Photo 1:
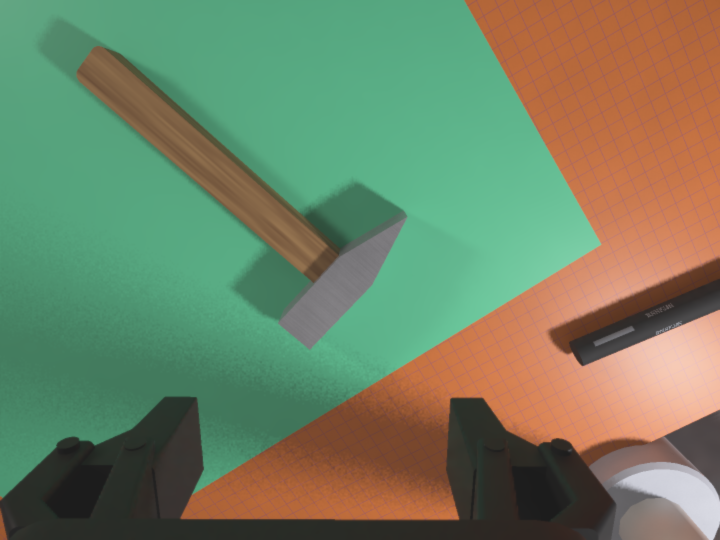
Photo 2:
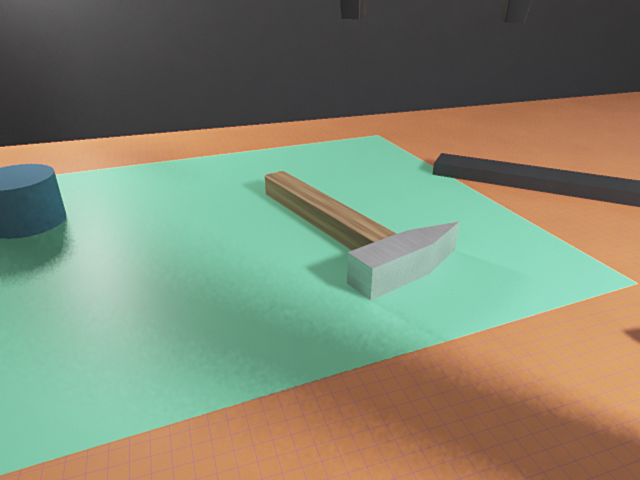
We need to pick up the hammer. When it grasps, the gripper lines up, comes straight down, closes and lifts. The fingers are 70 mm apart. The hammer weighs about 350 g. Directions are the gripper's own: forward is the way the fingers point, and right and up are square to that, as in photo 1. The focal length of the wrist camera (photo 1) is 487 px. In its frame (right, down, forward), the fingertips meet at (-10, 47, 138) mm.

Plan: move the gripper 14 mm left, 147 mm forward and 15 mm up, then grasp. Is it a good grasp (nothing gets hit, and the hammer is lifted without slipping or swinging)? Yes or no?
No

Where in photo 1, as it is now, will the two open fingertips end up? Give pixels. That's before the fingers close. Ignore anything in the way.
(257, 259) and (380, 260)

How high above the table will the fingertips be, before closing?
9 mm

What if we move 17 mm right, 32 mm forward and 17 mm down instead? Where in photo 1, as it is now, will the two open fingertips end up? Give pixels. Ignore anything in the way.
(282, 424) and (479, 424)

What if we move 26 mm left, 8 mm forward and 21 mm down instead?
(131, 480) and (356, 481)
